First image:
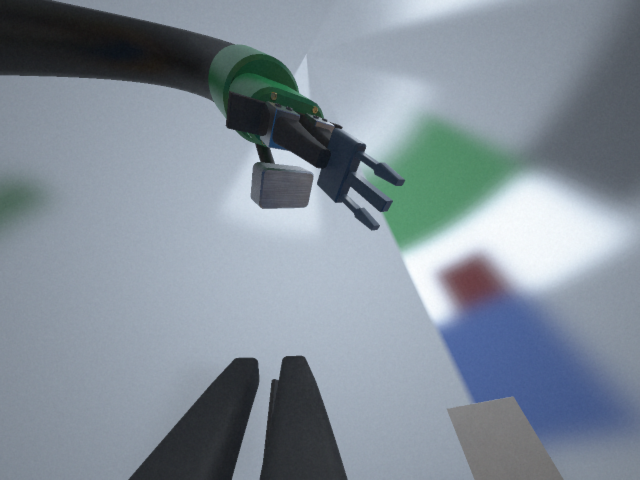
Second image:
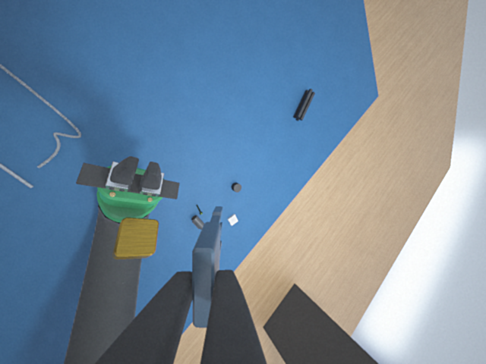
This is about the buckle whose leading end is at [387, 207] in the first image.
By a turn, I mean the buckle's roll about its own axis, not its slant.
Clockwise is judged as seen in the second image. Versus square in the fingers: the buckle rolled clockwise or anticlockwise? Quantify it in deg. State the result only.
4° clockwise
